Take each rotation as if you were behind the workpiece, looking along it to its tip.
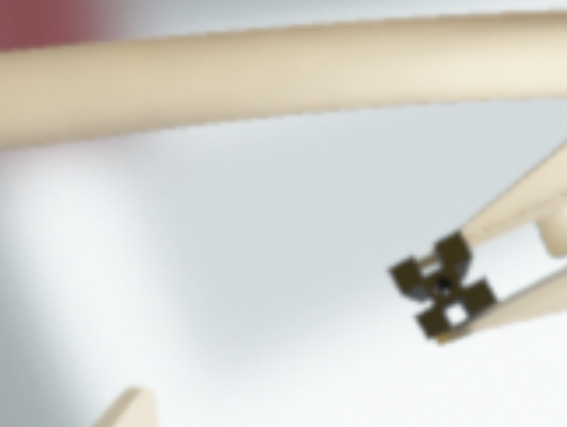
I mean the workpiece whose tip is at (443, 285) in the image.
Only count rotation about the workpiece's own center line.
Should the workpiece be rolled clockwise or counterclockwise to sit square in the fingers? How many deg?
Counterclockwise, 6.8°
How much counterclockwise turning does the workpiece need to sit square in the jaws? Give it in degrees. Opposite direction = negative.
6.8
